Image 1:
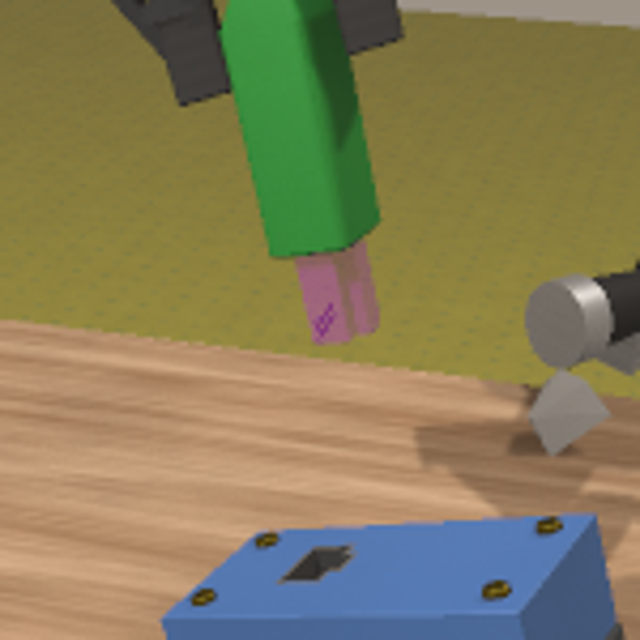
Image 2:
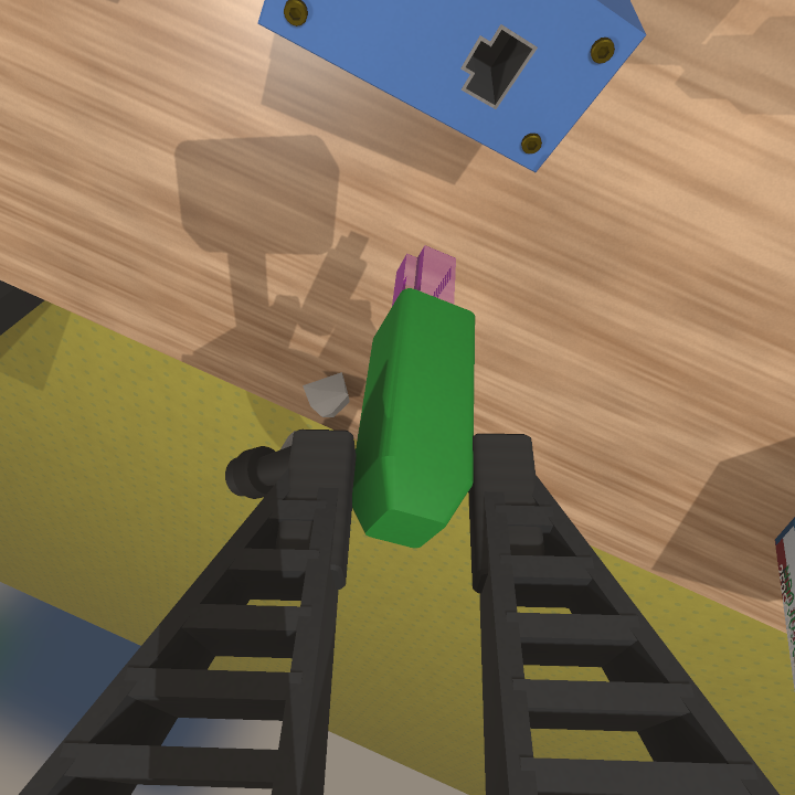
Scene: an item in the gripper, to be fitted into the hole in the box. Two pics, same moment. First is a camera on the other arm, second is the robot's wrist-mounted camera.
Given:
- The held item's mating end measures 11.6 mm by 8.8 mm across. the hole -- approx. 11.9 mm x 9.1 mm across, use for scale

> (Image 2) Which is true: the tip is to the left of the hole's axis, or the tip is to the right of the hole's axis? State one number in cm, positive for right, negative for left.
-1.56

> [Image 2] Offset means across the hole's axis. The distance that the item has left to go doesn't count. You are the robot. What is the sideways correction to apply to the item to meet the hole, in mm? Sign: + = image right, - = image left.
+15.6 mm

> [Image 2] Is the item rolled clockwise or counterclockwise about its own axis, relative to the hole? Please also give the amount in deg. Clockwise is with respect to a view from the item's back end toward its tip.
counterclockwise, 4°

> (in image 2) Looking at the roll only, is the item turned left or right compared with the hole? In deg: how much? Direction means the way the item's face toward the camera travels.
left, 4°

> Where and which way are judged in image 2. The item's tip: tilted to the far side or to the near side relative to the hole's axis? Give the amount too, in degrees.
far side, 2°

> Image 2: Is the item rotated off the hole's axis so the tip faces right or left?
right

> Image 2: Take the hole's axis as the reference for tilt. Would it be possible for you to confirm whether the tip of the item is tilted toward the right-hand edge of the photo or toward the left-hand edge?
It is tilted toward the right-hand edge.

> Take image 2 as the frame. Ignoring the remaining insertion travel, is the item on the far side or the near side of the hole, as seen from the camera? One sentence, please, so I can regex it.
It is on the far side.

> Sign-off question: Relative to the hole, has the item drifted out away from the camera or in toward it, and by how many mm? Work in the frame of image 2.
Out away from the camera, 23.1 mm

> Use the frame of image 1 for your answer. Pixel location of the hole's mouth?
(315, 564)

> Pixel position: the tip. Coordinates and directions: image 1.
(345, 332)

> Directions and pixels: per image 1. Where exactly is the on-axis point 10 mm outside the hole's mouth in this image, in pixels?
(299, 507)

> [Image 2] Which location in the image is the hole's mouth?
(498, 69)

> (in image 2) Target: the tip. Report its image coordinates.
(427, 272)

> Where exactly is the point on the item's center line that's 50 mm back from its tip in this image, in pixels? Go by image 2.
(407, 501)

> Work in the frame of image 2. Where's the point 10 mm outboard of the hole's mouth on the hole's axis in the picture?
(501, 96)

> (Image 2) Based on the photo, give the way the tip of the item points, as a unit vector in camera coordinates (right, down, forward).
[0.08, -0.79, 0.60]

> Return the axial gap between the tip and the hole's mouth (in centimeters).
2.87 cm

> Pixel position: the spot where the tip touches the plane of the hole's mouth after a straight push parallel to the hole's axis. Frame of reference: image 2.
(427, 183)

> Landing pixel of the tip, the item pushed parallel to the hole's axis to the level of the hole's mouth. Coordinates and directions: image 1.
(387, 491)

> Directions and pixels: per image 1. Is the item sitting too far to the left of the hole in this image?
No

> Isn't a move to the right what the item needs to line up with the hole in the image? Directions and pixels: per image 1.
No

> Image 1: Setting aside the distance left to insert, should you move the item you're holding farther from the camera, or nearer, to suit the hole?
Nearer
